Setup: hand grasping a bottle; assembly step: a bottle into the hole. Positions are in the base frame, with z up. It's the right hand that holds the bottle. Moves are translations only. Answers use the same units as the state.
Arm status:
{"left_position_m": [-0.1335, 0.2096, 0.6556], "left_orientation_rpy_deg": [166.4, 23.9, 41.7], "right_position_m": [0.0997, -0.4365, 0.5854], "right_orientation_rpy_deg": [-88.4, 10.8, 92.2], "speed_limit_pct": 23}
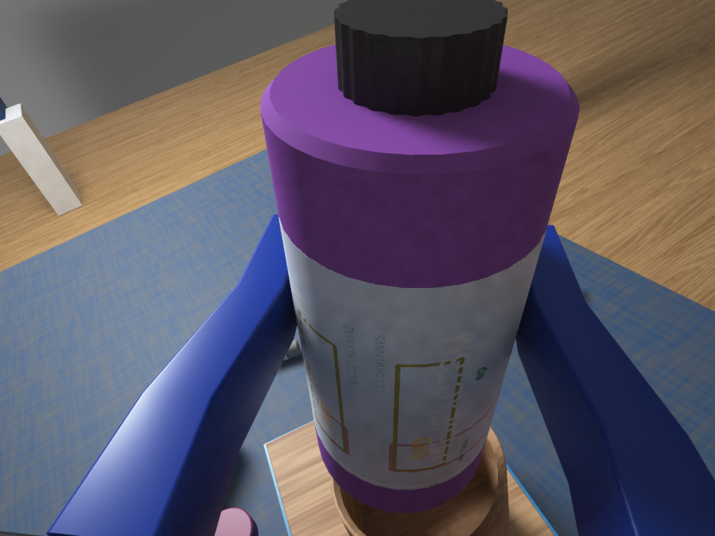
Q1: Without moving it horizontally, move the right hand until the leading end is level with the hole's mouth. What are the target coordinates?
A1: [0.0997, -0.4365, 0.5588]
